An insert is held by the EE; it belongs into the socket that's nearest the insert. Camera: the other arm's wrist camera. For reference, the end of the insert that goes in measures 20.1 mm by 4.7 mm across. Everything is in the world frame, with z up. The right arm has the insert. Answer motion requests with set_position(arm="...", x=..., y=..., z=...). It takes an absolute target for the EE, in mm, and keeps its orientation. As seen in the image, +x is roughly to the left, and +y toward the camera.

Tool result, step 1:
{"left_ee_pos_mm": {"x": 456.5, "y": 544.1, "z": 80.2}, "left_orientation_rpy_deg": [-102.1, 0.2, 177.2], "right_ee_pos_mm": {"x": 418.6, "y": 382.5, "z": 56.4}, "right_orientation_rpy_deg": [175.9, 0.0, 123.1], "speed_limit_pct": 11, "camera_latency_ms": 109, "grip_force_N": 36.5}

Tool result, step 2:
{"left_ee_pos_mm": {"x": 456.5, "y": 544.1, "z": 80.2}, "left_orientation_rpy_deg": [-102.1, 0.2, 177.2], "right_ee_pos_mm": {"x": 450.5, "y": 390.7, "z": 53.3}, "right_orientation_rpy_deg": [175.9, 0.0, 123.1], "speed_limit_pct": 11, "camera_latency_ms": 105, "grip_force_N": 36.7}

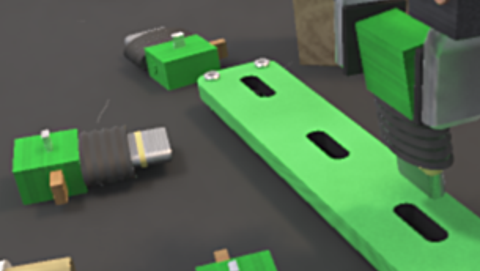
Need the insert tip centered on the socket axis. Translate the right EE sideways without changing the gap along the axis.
set_position(arm="right", x=451.2, y=393.8, z=53.3)

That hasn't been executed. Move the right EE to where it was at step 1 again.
set_position(arm="right", x=418.6, y=382.5, z=56.4)
